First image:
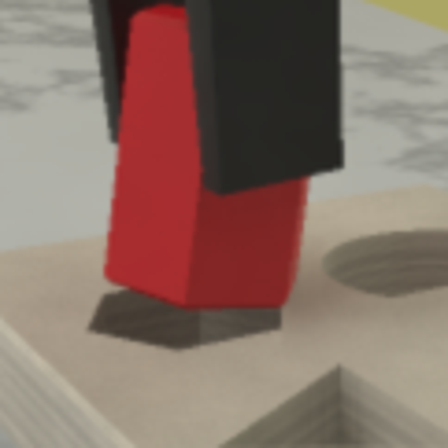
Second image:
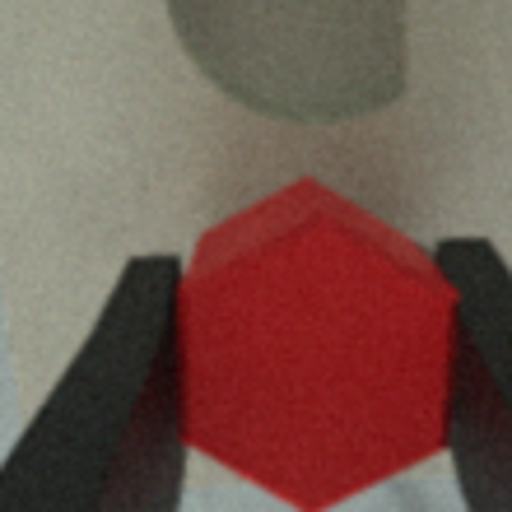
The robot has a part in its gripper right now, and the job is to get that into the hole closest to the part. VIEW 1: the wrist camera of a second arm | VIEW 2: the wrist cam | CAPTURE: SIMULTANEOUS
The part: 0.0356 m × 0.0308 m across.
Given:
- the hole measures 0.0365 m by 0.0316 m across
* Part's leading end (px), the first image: (202, 283)
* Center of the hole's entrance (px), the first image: (188, 311)
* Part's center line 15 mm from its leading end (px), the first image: (212, 200)
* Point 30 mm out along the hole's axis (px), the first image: (183, 139)
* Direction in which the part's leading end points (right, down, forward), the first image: [-0.14, 0.97, 0.19]
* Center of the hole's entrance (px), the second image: (332, 315)
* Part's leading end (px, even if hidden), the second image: (302, 294)
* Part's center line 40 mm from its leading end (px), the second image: (314, 358)
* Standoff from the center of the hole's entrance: 3 mm
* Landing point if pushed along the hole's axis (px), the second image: (302, 287)
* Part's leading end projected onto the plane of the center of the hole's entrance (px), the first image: (202, 298)

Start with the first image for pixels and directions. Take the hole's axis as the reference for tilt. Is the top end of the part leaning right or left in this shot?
Right.

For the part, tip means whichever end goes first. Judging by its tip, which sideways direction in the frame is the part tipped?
Left

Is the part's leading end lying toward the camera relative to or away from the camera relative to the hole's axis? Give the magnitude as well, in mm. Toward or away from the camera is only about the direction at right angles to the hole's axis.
Away, 6 mm

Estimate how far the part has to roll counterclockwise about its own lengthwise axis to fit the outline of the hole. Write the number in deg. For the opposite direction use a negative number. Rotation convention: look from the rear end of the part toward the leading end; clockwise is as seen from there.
5

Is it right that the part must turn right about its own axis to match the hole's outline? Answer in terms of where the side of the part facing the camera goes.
Yes

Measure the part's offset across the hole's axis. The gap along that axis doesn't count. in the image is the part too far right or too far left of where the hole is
too far right

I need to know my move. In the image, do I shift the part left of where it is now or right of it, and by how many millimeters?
Left of it, 2 mm
